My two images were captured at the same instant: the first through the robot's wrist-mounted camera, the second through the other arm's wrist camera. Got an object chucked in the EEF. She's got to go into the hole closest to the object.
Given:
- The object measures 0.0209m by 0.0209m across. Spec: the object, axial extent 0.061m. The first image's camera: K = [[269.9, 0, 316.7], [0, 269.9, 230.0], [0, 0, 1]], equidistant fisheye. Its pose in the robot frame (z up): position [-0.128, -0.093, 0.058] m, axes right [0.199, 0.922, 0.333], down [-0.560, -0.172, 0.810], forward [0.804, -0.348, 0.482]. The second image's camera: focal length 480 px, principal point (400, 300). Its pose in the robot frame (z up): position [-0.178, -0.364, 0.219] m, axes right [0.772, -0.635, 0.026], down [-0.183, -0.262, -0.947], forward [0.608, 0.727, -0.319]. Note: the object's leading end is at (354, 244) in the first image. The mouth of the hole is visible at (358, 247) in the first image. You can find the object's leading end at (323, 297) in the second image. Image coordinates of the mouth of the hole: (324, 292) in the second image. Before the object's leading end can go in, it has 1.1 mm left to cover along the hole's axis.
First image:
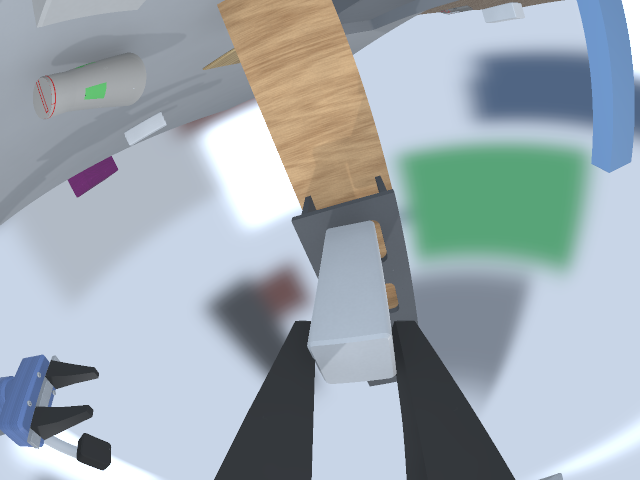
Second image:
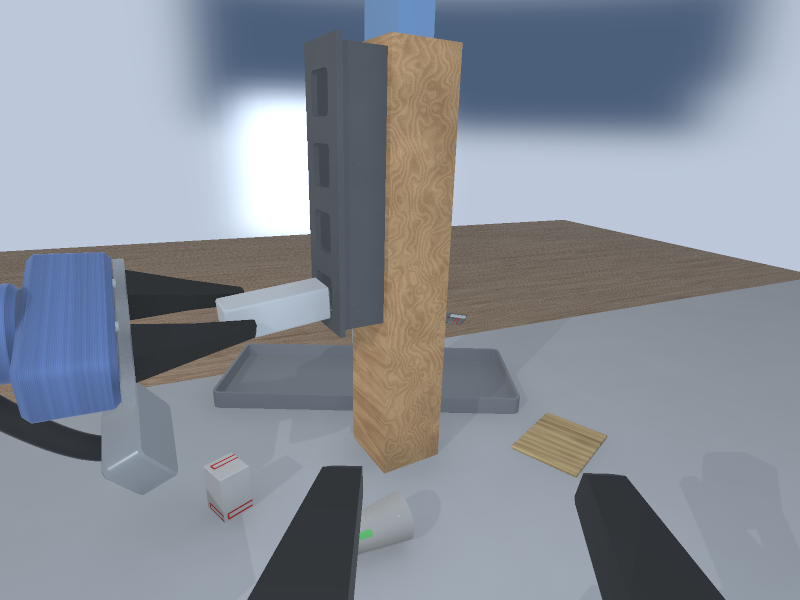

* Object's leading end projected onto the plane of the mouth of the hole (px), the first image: (353, 243)
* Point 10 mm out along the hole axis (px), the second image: (308, 294)
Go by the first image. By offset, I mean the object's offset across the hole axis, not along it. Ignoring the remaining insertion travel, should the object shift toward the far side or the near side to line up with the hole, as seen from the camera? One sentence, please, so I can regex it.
It should shift toward the far side.
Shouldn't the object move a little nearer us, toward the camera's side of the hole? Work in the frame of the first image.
No
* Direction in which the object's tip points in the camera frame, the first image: [0.10, -0.47, 0.88]
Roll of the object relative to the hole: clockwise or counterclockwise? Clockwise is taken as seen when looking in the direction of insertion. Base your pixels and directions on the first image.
Clockwise
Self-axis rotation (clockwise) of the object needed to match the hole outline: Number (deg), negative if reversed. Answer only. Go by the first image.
-4
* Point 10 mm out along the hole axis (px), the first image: (359, 261)
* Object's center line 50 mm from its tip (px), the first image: (355, 333)
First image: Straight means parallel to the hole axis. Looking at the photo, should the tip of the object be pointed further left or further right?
It should be pointed further left.
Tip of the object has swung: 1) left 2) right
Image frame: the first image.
2
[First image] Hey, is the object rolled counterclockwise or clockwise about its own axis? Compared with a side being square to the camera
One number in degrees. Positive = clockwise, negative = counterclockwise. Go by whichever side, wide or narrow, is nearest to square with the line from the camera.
-10
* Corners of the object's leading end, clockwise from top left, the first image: (327, 229), (371, 221), (378, 258), (337, 265)
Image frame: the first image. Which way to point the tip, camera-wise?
Toward the camera.
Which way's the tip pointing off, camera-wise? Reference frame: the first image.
Away from the camera.
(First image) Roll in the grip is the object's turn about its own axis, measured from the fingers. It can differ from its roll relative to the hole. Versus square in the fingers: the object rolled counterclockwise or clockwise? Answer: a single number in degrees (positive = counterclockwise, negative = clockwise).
17
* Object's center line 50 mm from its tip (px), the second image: (241, 316)
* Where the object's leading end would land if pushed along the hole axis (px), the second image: (325, 297)
